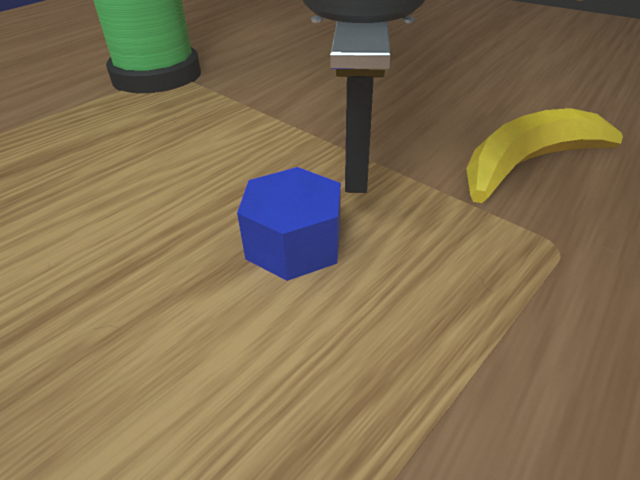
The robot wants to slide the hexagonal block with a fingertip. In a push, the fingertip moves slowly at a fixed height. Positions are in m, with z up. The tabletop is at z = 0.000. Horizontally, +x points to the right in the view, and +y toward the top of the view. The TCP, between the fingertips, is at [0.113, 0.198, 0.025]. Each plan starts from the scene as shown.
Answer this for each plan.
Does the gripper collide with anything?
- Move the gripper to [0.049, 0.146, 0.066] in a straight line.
Yes
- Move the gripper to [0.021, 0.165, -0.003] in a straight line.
Yes
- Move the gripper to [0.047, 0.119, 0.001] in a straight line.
Yes
